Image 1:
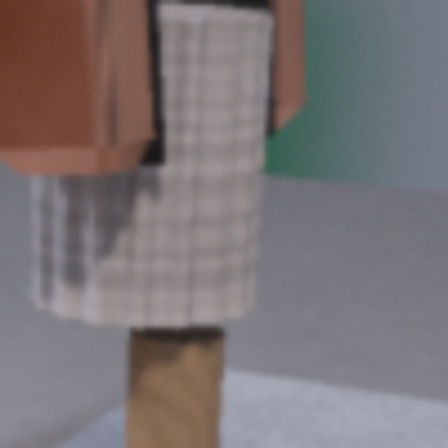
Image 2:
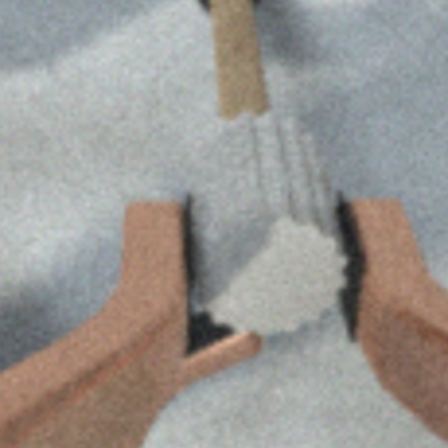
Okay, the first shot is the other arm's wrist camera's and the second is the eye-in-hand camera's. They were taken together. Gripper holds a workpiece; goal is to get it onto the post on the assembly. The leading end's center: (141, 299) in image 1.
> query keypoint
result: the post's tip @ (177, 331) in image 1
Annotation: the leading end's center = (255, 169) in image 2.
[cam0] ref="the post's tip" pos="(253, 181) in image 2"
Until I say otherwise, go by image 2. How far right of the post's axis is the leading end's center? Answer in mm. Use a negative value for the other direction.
+0.5
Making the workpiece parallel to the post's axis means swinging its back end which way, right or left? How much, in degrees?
0°
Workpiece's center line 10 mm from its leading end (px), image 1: (146, 173)
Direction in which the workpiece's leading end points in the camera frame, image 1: [-0.03, 0.93, 0.37]
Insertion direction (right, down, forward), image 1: [-0.03, 0.93, 0.37]
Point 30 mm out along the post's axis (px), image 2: (272, 334)
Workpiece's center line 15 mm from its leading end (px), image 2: (264, 240)
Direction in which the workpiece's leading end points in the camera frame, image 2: [0.00, -0.44, 0.90]
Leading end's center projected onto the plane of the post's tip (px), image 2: (254, 161)
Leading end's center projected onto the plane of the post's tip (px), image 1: (140, 324)
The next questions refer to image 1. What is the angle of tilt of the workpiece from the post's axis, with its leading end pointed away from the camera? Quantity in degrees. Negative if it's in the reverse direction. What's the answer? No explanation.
0
